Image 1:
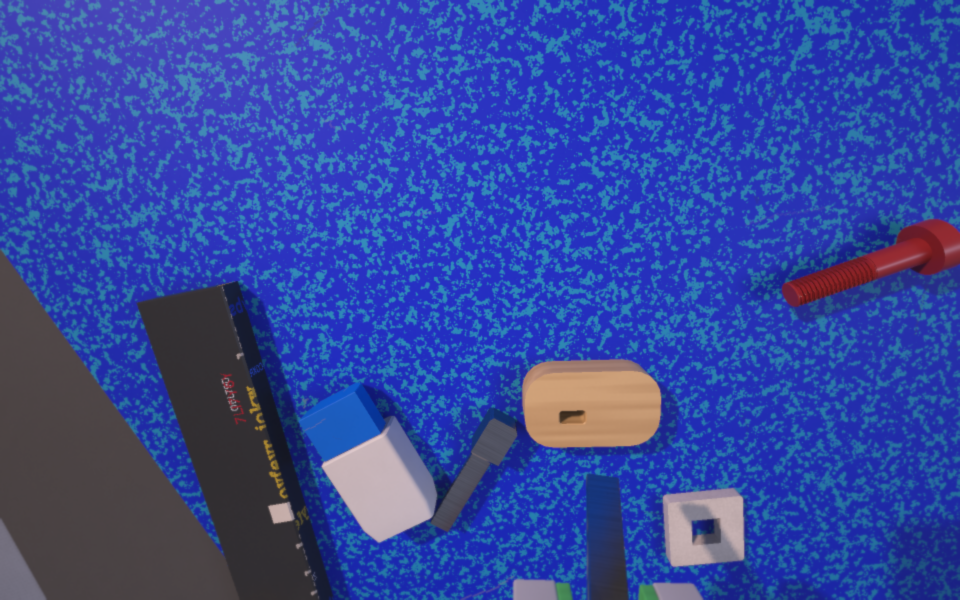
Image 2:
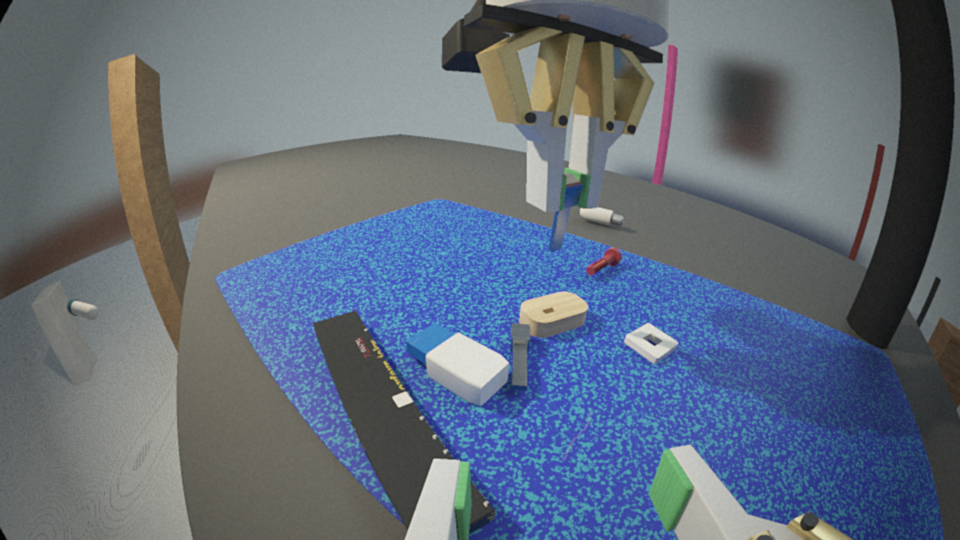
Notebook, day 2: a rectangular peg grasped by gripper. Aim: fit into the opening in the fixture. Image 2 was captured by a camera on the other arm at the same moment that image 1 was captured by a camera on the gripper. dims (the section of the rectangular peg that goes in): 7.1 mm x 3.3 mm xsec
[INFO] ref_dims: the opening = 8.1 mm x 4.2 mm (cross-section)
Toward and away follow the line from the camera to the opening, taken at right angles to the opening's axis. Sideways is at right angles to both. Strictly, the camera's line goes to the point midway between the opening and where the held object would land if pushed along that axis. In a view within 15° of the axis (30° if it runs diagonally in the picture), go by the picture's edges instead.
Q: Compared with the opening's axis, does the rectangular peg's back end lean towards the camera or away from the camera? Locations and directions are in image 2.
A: towards

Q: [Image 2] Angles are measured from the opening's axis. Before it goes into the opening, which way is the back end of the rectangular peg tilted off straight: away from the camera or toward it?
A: The back end is tilted 20° toward the camera.

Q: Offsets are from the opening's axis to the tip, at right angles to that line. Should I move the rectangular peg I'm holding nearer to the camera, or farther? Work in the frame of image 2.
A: I should move it nearer.

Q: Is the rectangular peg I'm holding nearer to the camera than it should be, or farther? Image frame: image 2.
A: It's farther than it should be.

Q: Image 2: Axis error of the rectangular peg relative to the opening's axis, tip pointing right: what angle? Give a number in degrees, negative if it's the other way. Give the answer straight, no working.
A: -3

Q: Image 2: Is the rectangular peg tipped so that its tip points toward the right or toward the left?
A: Its tip points toward the left.

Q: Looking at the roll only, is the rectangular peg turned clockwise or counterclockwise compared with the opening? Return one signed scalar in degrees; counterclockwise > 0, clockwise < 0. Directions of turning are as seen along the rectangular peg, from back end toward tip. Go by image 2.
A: -2
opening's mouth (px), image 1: [572, 417]
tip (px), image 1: [602, 480]
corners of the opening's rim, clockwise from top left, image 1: [559, 411], [585, 410], [585, 423], [559, 424]
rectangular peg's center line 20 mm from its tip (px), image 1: [606, 566]
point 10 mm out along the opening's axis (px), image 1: [578, 433]
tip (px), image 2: [555, 248]
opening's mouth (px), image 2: [549, 310]
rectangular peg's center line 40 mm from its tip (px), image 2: [566, 187]
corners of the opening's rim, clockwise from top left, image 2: [541, 310], [552, 307], [557, 310], [545, 313]
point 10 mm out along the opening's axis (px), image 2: [551, 295]
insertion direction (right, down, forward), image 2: [-0.04, 0.88, 0.47]
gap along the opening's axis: 38 mm
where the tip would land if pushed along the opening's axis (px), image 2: [546, 307]
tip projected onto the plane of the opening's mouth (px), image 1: [572, 408]
